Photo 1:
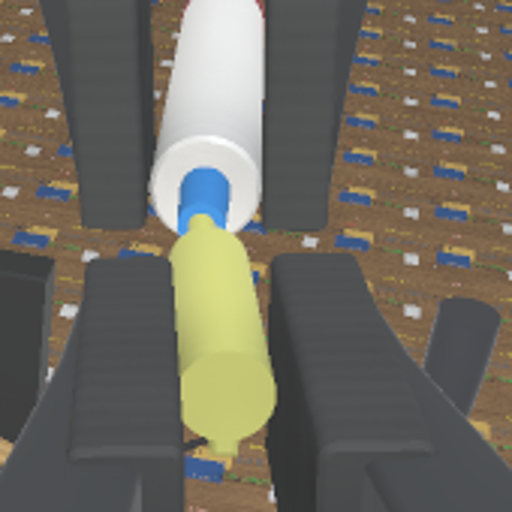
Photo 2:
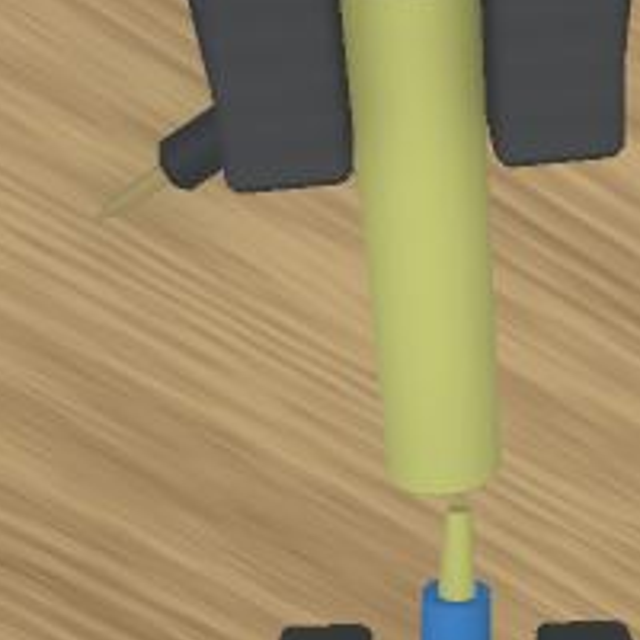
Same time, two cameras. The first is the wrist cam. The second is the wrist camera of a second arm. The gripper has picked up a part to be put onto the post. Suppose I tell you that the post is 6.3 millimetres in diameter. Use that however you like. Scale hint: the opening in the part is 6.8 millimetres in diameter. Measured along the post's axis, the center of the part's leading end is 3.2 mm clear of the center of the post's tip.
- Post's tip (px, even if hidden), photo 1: x=198, y=252
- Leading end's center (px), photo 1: x=208, y=263
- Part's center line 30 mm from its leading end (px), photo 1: x=223, y=379
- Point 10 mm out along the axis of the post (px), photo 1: x=194, y=291
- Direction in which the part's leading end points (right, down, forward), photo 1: [0.00, -0.45, 0.89]
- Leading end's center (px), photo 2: x=444, y=470
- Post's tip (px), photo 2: x=458, y=509
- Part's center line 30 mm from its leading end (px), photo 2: x=413, y=40
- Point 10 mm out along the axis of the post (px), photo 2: x=461, y=383
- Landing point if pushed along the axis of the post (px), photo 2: x=443, y=509
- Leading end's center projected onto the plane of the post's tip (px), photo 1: x=209, y=251
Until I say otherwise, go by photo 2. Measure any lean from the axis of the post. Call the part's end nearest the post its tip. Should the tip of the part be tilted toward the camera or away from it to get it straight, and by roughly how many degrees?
Toward the camera, 5°
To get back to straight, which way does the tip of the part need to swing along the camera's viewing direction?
Toward the camera
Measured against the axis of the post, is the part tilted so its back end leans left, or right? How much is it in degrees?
Left, 5 deg
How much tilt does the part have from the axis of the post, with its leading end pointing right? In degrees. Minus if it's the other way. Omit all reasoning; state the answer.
+5
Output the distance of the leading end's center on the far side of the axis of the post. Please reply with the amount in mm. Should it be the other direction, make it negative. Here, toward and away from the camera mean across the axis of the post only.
-0.1
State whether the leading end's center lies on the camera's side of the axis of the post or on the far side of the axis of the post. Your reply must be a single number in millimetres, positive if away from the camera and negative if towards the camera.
-0.1
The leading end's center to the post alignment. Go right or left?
Right
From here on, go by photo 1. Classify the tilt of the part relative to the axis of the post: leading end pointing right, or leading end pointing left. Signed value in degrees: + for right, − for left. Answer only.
-4
